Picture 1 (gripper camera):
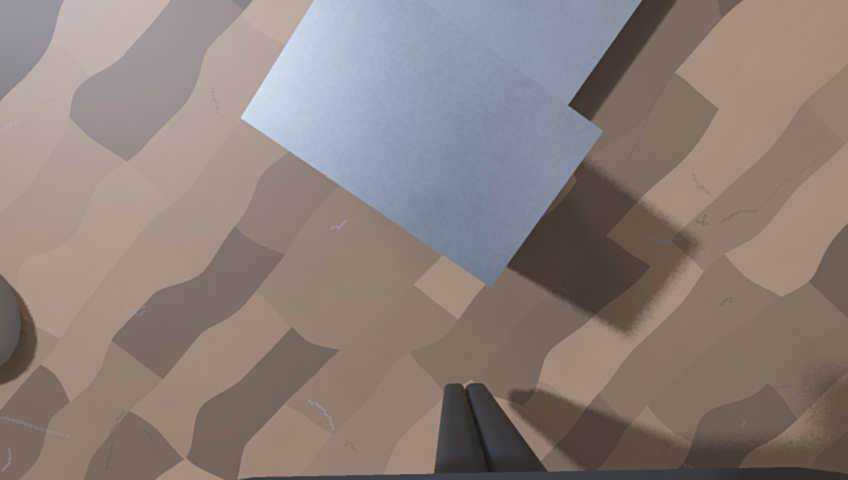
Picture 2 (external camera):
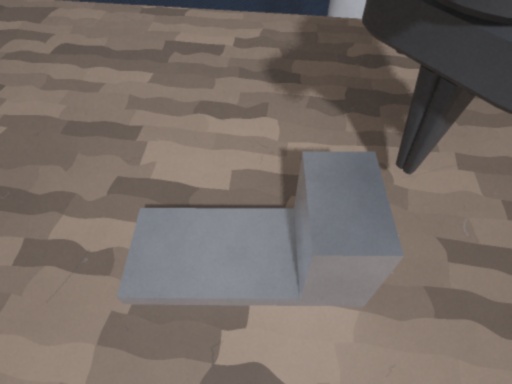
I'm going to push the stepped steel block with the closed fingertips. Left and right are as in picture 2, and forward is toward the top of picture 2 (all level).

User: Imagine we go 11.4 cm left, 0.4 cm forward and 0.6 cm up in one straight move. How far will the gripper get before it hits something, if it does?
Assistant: All the way
